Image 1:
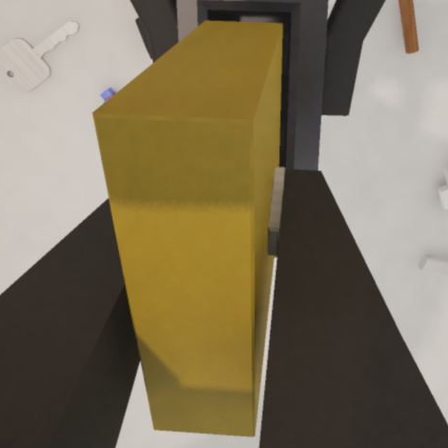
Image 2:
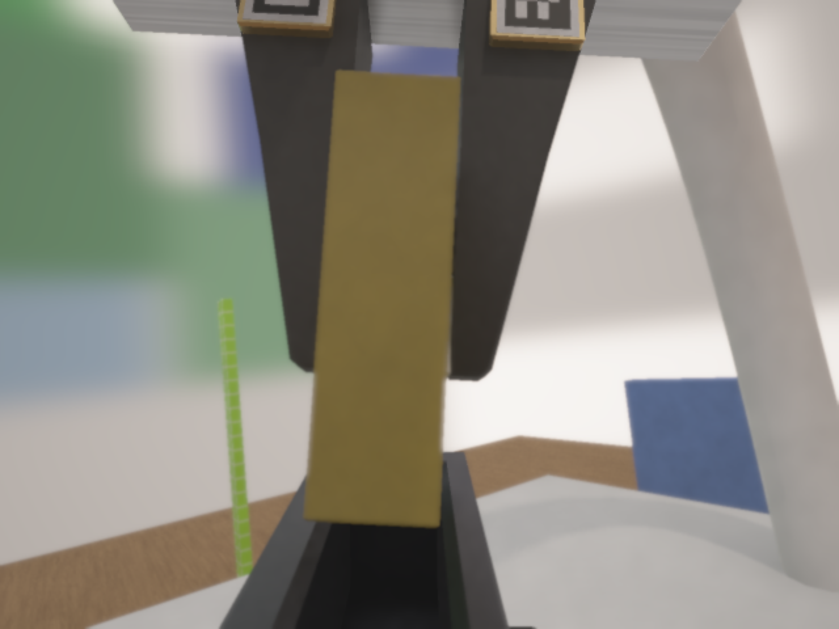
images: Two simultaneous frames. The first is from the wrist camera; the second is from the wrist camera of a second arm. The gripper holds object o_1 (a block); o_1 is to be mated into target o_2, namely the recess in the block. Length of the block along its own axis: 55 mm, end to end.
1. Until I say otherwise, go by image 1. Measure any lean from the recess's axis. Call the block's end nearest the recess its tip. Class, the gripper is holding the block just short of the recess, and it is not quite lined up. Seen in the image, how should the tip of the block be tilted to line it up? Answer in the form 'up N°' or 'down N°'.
down 10.0°
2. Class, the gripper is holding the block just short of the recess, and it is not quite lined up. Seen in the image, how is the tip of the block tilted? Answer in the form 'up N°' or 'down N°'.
up 10.0°
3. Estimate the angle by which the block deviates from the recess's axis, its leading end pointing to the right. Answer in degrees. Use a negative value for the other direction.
3.3
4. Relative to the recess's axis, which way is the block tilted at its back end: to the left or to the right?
left
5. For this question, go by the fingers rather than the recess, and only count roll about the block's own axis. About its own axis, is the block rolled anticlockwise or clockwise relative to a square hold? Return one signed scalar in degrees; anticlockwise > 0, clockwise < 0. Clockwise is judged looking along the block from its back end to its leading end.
0.0
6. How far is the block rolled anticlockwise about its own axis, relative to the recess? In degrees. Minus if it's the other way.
0.0
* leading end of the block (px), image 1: [245, 138]
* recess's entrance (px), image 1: [248, 129]
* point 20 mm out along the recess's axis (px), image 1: [241, 149]
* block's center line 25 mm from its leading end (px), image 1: [229, 191]
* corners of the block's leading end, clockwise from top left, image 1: [205, 20], [282, 23], [277, 231], [217, 228]
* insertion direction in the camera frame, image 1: [0.00, -0.34, 0.94]
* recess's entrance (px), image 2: [385, 525]
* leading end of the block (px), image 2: [385, 476]
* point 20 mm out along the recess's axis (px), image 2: [384, 407]
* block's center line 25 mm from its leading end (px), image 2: [393, 326]
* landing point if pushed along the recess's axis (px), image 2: [385, 524]
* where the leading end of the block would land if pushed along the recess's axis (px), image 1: [248, 131]
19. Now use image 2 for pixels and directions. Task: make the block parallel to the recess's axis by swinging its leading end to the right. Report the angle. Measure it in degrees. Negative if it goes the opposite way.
3.7
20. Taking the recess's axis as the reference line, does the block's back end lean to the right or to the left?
right
